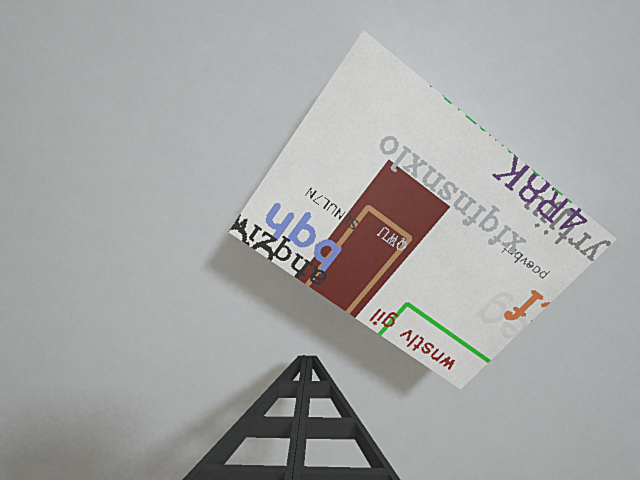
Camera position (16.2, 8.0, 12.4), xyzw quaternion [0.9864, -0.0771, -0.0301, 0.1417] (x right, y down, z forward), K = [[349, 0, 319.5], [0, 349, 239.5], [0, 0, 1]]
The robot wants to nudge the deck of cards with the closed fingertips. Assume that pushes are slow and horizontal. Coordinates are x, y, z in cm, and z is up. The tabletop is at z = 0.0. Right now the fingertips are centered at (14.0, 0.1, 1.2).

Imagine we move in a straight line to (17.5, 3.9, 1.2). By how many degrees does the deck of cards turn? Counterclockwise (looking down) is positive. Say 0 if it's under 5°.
0
